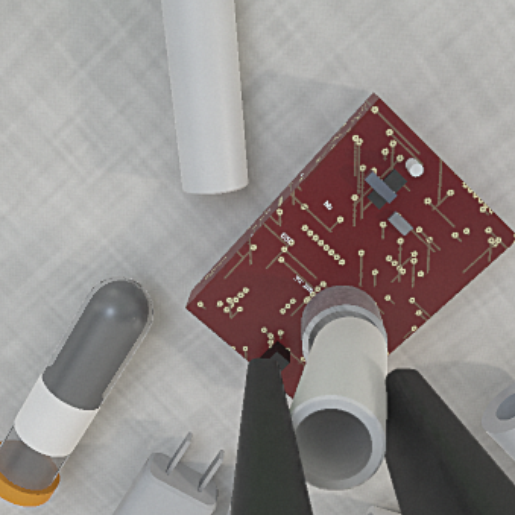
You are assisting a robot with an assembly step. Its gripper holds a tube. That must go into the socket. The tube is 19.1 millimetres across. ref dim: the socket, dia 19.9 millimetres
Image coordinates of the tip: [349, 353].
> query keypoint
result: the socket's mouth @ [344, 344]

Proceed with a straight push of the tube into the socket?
Not yet. Tilt the tube's back end 5.7° right and 8.1° away from the camera, pivoting on its tip. Move the tube 0.9 mm left and 3.1 mm away from the camera. Then slide it straight in.
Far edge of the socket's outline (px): [349, 376]
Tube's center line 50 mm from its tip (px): [336, 424]
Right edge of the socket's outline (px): [380, 338]
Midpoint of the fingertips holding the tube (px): [327, 393]
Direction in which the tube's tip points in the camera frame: [0.23, -0.31, 0.92]
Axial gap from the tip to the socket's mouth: 13.5 mm
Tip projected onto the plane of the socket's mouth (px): [345, 333]
